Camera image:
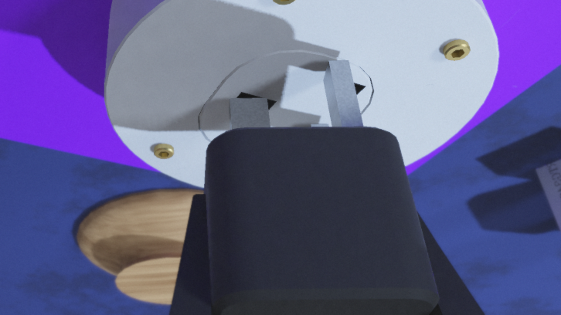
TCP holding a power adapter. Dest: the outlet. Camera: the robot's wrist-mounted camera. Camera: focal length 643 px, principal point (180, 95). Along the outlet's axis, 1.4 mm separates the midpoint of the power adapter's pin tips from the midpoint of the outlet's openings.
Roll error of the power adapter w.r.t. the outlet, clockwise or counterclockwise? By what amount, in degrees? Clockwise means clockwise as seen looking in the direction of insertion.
Counterclockwise, 23.6 degrees

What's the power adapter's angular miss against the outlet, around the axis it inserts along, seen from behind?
23.6 degrees counterclockwise

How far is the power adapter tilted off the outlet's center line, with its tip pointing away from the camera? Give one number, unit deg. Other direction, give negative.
0.0

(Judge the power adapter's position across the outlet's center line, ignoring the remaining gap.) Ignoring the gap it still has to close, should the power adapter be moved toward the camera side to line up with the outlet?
No

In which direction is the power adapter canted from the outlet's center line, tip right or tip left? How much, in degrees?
0.0 degrees

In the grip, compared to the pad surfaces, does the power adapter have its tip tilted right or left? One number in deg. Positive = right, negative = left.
-0.6

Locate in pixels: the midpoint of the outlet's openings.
(283, 110)

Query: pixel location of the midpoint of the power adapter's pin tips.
(281, 101)

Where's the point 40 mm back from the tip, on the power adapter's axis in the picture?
(306, 279)

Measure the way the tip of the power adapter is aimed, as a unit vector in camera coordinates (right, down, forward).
[-0.01, -0.79, 0.61]

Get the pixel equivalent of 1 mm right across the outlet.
4.5

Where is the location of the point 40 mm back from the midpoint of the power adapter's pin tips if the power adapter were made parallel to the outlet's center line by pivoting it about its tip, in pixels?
(306, 279)

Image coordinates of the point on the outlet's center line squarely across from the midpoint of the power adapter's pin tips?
(284, 115)

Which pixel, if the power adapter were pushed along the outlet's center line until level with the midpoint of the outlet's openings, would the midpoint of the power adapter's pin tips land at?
(281, 96)
